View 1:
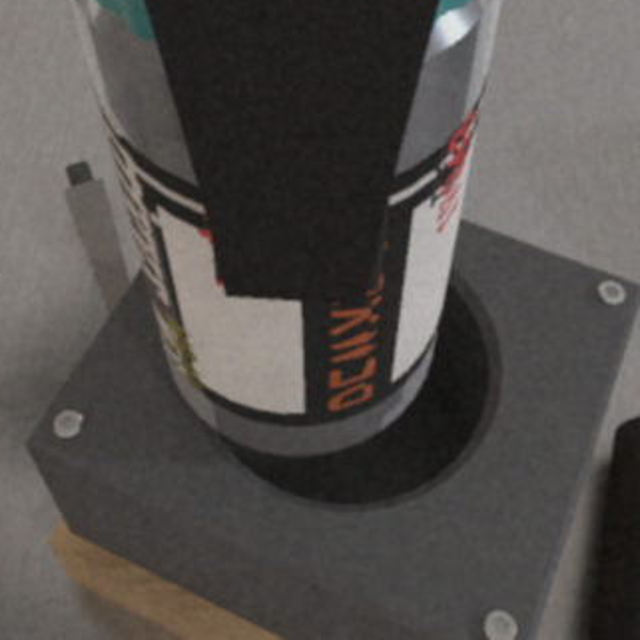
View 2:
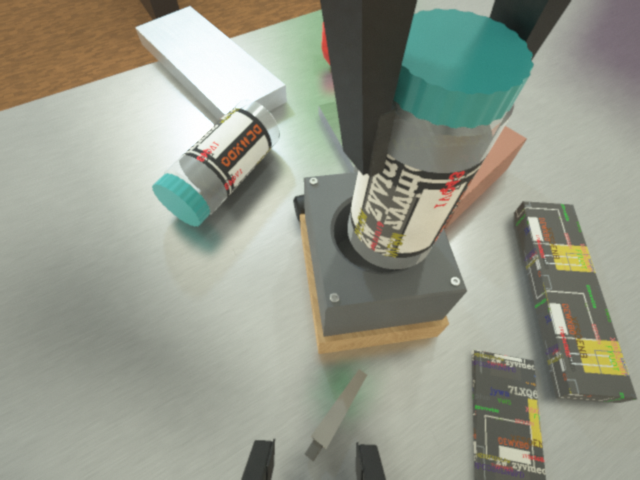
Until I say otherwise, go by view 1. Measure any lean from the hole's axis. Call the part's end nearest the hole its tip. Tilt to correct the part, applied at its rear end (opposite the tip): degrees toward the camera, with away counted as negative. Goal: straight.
-2°
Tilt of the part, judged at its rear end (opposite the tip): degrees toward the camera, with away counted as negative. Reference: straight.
2°
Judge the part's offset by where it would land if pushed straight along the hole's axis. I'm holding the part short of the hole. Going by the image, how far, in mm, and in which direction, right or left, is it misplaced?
7.9 mm, left
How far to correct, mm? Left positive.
-7.9 mm
